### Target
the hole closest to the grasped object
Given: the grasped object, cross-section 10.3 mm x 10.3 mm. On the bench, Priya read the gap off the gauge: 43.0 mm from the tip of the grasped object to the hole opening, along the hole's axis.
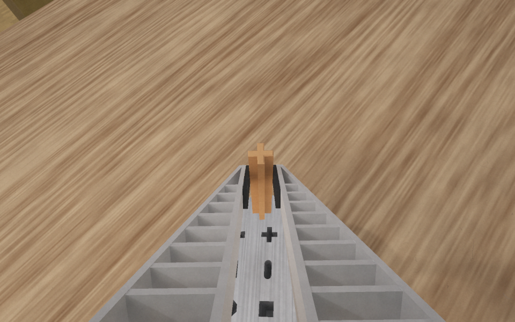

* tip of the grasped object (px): [261, 211]
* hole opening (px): [269, 234]
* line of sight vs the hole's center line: 23°
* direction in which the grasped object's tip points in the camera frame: [0.02, 0.53, 0.85]
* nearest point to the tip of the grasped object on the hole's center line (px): [259, 205]
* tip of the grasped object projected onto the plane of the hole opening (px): [271, 239]
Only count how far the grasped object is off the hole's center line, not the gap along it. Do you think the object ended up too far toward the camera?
Yes
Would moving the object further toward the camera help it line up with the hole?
No
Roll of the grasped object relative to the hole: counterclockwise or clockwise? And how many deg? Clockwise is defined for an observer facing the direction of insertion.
4° counterclockwise
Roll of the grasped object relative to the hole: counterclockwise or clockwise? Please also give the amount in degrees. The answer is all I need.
4° counterclockwise
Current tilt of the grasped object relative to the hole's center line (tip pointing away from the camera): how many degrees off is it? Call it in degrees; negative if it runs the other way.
5
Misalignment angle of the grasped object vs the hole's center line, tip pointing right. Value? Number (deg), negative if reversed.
-7
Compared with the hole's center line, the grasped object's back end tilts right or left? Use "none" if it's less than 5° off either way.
right
